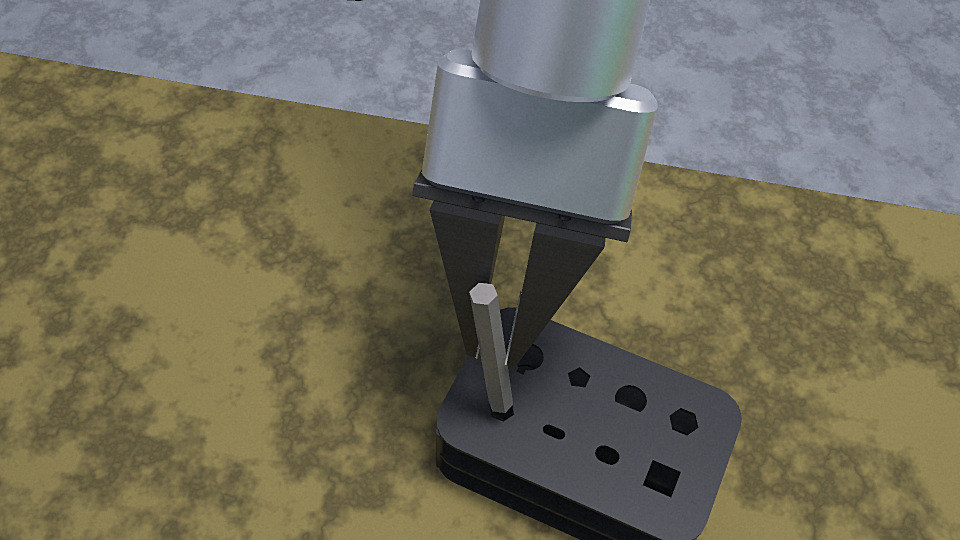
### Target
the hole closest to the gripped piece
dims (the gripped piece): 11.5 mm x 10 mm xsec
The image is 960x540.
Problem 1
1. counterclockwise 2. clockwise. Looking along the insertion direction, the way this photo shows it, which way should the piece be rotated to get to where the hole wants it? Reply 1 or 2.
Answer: 2
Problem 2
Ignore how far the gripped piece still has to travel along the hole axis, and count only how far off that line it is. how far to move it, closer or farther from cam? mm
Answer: farther, 2.1 mm
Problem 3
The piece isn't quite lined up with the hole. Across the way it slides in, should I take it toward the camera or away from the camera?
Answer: away
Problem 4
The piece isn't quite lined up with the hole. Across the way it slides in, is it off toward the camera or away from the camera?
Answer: toward
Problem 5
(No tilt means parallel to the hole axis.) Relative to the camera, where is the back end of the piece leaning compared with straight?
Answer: Away from the camera
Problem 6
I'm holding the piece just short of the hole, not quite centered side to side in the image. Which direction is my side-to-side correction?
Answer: Rightward.
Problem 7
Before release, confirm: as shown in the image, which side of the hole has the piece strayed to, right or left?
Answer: Left
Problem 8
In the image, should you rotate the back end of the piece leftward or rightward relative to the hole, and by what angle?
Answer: Rightward, 8.0°
